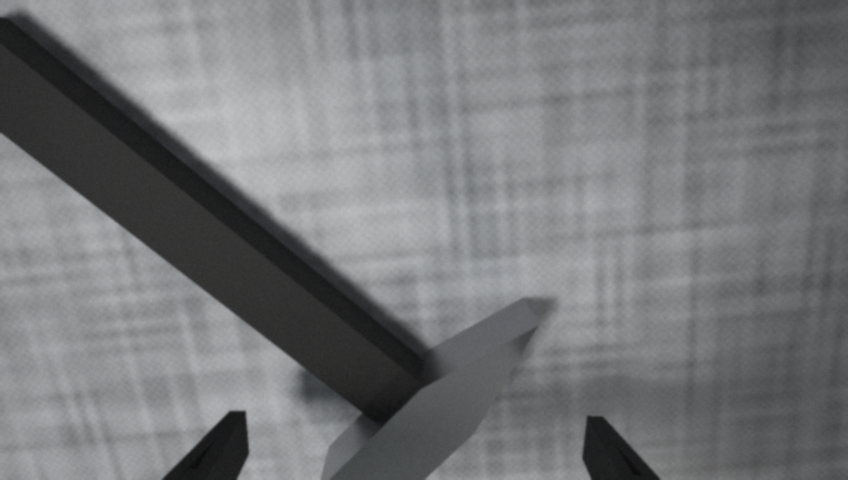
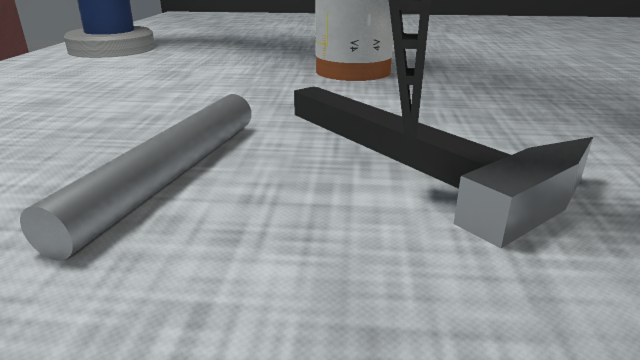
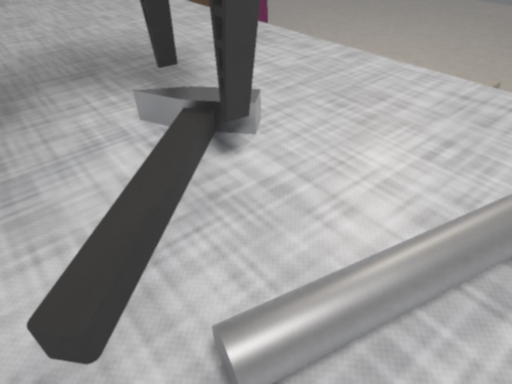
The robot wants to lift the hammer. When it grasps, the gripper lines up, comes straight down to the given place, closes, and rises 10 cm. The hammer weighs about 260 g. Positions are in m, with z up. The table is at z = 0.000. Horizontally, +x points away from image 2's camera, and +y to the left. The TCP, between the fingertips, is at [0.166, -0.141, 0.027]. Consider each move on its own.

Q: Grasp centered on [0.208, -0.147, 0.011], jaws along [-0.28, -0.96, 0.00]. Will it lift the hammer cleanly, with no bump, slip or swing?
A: No.

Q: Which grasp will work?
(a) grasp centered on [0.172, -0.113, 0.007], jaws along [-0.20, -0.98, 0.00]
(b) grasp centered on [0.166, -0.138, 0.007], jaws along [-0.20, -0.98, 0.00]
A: (b)

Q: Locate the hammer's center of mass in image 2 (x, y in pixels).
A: [508, 179]

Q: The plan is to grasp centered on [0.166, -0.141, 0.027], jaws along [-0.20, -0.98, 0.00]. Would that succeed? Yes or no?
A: No

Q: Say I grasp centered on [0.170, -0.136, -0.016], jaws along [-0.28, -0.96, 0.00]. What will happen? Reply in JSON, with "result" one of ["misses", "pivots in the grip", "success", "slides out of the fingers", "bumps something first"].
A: {"result": "bumps something first"}

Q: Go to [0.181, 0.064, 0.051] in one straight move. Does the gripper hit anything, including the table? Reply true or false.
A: false

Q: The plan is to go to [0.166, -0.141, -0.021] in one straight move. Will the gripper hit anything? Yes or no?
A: Yes
